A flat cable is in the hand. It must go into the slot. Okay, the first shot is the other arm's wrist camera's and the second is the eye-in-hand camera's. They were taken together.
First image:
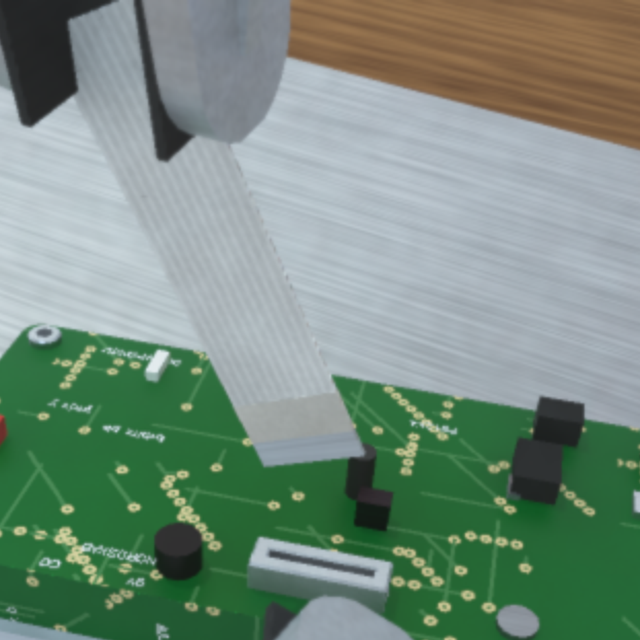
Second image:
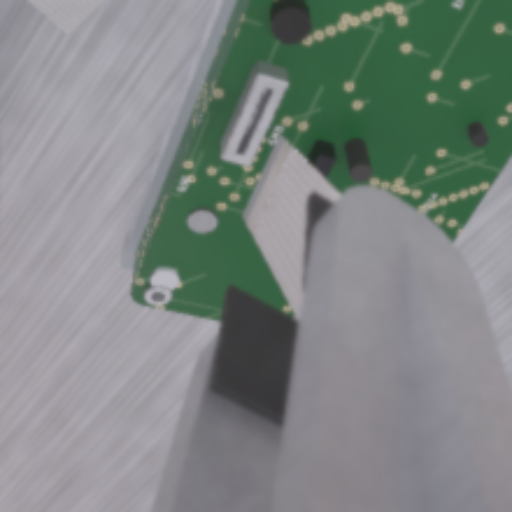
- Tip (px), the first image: (313, 459)
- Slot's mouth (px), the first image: (321, 562)
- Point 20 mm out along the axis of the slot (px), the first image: (332, 453)
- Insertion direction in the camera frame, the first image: [-0.07, 0.73, 0.68]
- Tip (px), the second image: (262, 176)
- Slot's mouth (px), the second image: (253, 123)
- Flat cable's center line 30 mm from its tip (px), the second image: (302, 231)
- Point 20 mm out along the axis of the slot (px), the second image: (257, 193)
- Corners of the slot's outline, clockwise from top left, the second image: (265, 88), (272, 90), (243, 156), (235, 154)
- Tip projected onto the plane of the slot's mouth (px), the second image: (259, 113)
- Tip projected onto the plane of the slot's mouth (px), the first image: (305, 558)

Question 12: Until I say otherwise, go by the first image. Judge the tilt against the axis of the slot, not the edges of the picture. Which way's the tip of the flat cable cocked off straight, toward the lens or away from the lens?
Toward

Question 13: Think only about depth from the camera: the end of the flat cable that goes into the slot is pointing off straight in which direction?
Toward the camera

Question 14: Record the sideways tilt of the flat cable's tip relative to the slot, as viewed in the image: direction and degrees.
Right, 25°

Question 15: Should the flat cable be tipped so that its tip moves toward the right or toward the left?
Its tip should move toward the left.

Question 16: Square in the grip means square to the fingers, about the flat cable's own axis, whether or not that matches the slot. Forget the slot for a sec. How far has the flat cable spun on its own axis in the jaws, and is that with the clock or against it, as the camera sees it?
8 degrees against the clock

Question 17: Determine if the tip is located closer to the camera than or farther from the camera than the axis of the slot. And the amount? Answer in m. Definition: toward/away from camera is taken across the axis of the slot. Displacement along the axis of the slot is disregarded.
Farther, 0.0005 m

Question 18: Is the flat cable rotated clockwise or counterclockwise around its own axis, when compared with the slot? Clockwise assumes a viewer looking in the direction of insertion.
Clockwise

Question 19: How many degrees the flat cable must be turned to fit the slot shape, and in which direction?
7° counterclockwise

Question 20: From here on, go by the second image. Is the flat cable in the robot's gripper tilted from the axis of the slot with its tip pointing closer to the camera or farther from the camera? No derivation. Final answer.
Farther

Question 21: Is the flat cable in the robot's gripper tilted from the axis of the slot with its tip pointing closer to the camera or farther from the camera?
Farther

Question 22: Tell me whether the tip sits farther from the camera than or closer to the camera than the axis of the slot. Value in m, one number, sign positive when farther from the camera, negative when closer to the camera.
-0.0021

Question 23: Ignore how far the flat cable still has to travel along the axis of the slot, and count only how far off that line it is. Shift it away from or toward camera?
Away
